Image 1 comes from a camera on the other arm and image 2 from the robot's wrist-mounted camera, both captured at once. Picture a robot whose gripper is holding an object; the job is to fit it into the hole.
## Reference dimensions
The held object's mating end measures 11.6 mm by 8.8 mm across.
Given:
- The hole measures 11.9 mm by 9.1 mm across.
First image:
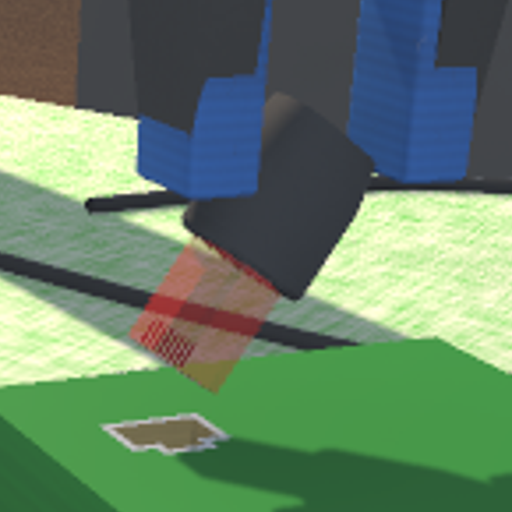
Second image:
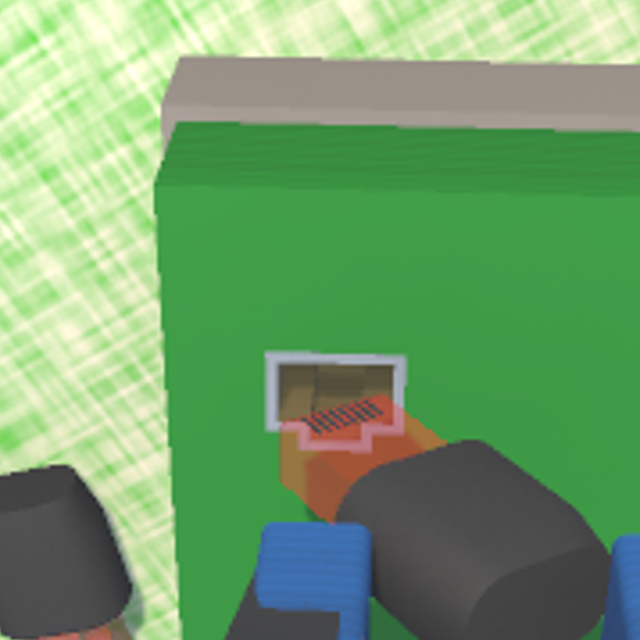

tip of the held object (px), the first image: (171, 366)
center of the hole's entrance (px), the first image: (165, 432)
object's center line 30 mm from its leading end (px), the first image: (306, 158)
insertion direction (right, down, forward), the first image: [-0.05, 0.88, 0.46]
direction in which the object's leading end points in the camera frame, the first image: [-0.55, 0.83, 0.14]
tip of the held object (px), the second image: (330, 436)
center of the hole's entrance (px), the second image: (335, 393)
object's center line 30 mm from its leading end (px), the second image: (512, 585)
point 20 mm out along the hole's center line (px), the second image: (323, 497)
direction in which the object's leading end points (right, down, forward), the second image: [-0.53, -0.47, 0.71]
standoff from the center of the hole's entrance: 8.8 mm
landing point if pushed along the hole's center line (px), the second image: (335, 393)
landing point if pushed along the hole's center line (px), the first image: (165, 432)
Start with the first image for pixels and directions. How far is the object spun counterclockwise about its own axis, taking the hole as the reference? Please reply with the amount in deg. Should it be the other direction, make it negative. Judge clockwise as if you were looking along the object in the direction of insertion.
0
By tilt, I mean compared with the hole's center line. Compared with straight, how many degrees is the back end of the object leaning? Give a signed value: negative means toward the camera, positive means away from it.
+20°
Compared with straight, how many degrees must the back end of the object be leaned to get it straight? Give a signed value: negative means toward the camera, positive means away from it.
-20°
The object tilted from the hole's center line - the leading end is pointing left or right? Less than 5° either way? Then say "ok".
left
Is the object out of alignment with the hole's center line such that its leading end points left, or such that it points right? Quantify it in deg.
left, 29°
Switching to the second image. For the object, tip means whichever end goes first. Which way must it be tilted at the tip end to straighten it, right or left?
right
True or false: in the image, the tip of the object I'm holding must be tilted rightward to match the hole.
True
